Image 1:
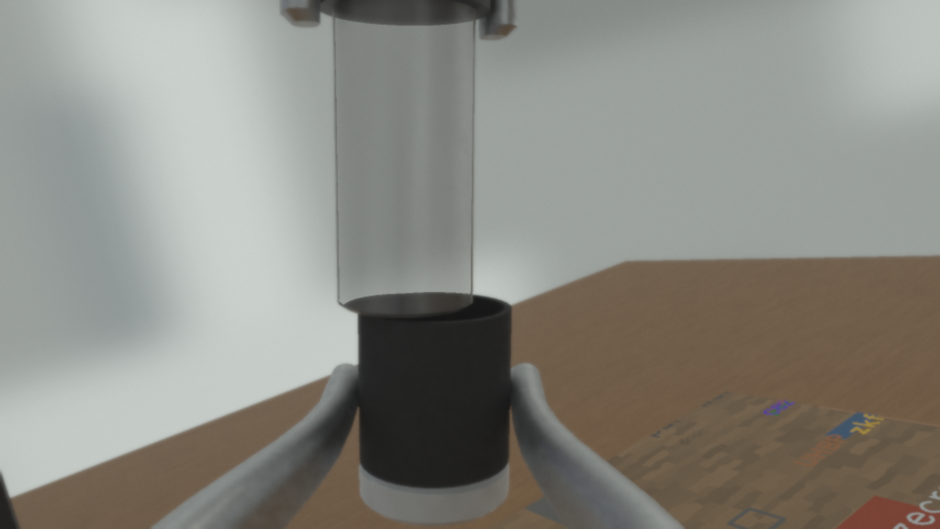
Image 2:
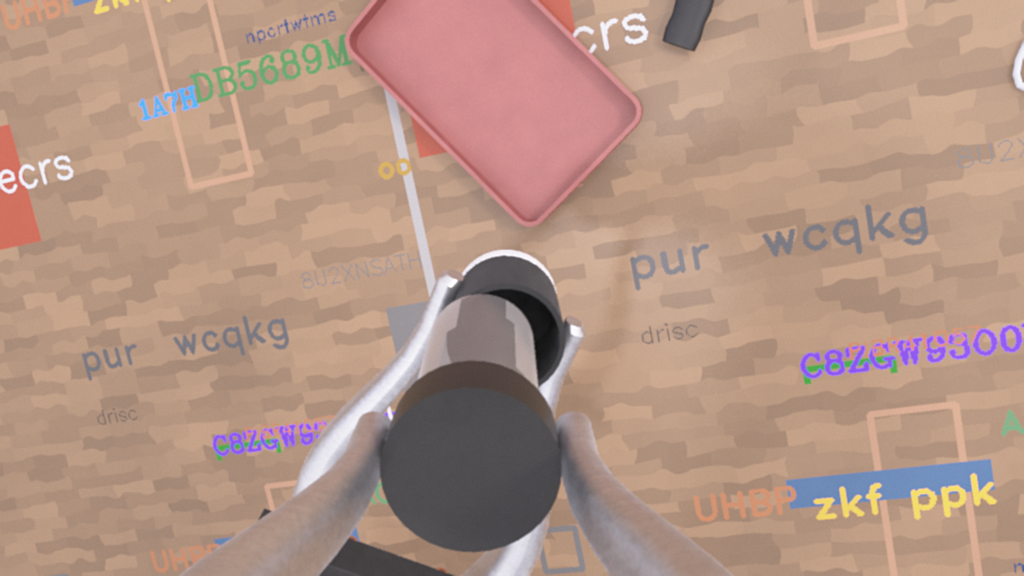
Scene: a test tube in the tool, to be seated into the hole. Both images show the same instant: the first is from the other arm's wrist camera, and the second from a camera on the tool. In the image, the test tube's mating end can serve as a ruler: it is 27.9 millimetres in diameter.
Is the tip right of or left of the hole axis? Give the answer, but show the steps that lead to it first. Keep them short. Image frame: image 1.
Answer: Tip at (405,304), hole at (435,306)
Gap along the axis ≈ 0.8 mm
Pushed straight in, it lands at (405,308)
Its miss has a component of 29.5 px left
Scale that way ≈ 4.81 px/mm
Offset = 29.5 / 4.81 = 6.1 mm
Answer: Left

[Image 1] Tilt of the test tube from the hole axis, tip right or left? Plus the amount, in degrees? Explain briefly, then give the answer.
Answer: Tip at (405,304)
50 mm back along its center line: (404,54)
If it were straight, that would be at (404,54)
The difference has a component of 0.0 px right
At about 5.1 px/mm, that's 0.0 / 5.1 = 0.0 mm
Its rear end leans asin(0.0 / 50) = 0° that way
Answer: 0°

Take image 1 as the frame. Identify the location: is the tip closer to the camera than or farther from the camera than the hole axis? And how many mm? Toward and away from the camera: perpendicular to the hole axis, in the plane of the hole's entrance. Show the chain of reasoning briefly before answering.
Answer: Image 1: tip at (405,304), hole at (435,306)
Image 2: tip at (481,343), hole at (505,341)
Let g be the gap along the axis, d the offset away from image 1's camera, and s the offset to the right in image 1
s ≈ -6.1 mm
In image 1 it looks 0.3 mm out along the axis: 0.98 g + 0.2 d = 0.3
In image 2 it looks 0.5 mm out along the axis: 0.33 g - 0.89 d + 0.31 s = 0.5
Solving: g = 0.8 mm, d = -2.4 mm
Answer: Closer, 2.4 mm
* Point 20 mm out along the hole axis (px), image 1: (435,210)
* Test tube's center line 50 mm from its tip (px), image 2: (475,421)
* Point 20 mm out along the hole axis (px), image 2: (506,367)
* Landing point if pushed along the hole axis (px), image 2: (481,342)
